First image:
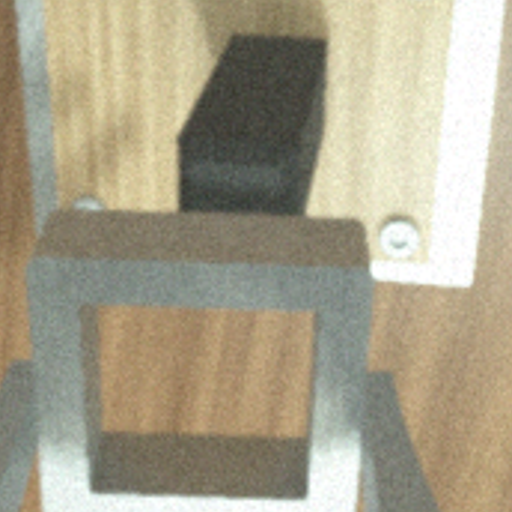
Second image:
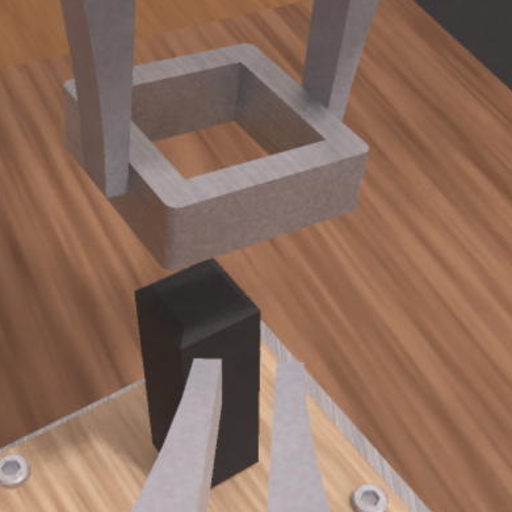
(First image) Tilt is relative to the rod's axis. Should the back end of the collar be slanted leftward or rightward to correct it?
It should be slanted leftward.

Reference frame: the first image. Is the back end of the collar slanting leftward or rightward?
It slants rightward.

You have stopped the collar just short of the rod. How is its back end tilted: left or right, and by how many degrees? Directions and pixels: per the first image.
Right, 7°

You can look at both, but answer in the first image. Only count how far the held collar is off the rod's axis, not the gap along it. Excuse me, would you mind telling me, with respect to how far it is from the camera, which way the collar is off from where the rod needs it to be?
Too far from the camera

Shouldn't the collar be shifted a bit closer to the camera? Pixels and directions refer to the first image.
Yes

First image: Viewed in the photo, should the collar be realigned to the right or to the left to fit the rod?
Left
